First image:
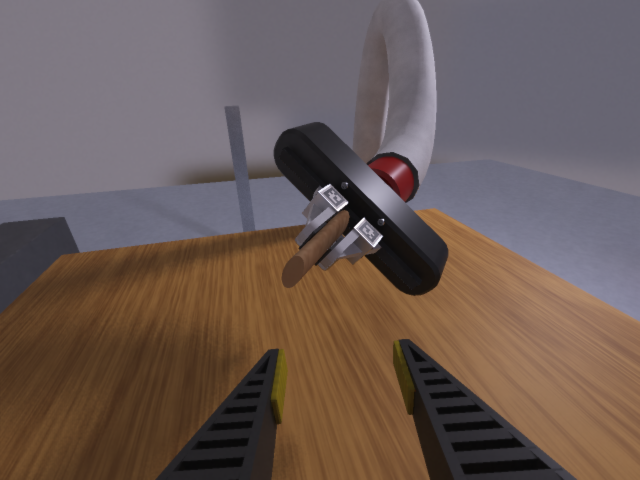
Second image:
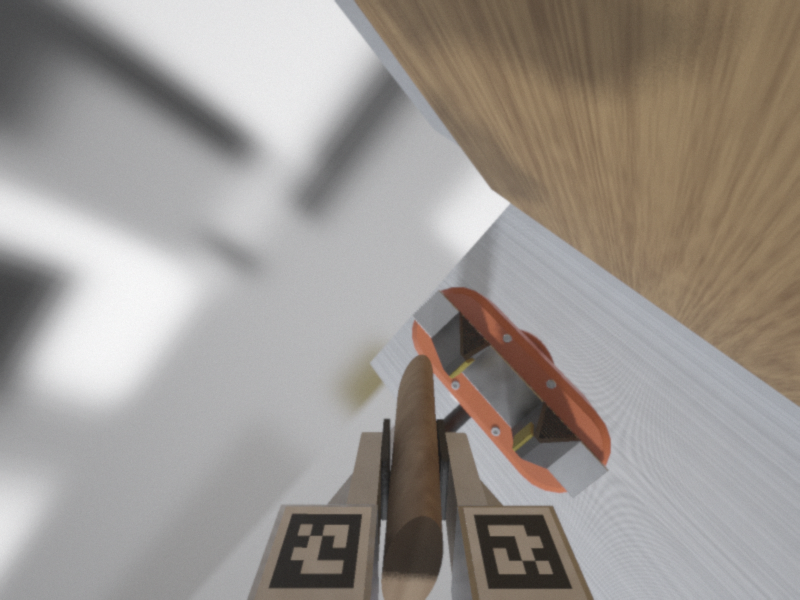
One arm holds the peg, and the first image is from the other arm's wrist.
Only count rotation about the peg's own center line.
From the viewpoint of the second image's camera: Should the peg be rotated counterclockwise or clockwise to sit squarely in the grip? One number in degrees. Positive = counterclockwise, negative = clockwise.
9
